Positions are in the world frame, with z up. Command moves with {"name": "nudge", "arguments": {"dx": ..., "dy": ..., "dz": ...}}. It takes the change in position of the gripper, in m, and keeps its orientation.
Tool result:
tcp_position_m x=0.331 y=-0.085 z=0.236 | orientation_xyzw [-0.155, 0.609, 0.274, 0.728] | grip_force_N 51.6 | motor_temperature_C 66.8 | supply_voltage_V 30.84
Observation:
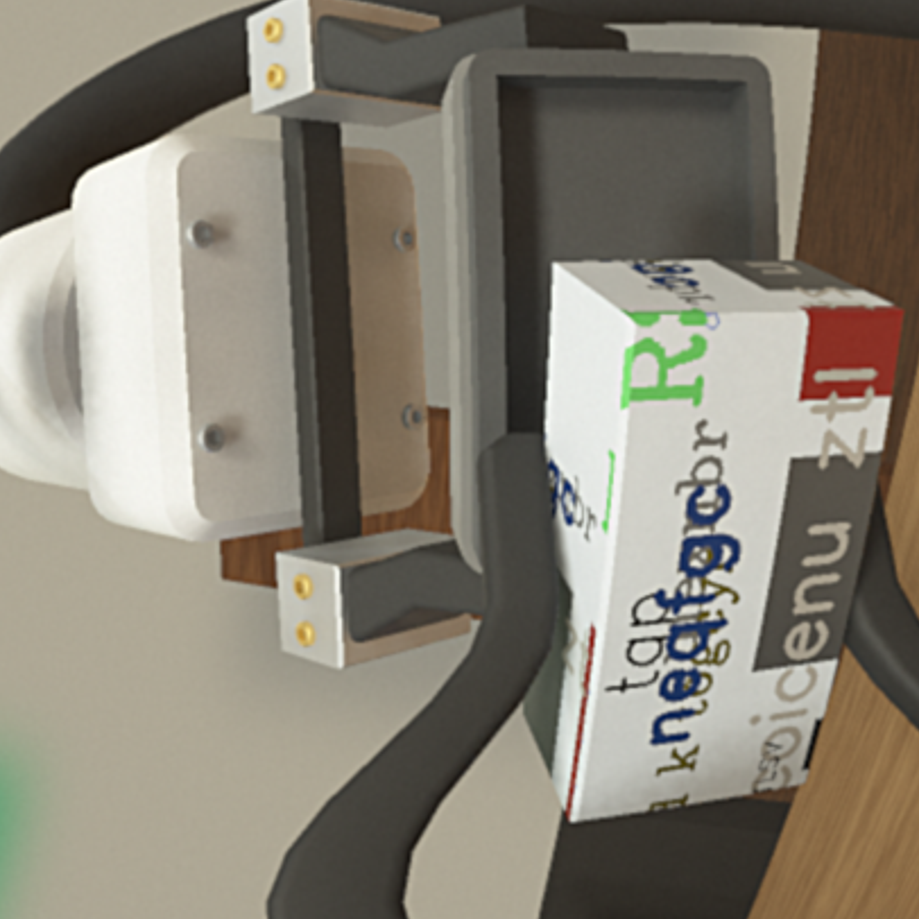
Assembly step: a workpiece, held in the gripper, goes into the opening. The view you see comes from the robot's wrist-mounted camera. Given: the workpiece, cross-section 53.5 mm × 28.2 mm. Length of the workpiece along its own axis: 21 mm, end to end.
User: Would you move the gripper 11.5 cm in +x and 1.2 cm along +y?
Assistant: {"name": "nudge", "arguments": {"dx": 0.115, "dy": 0.012, "dz": 0.000}}
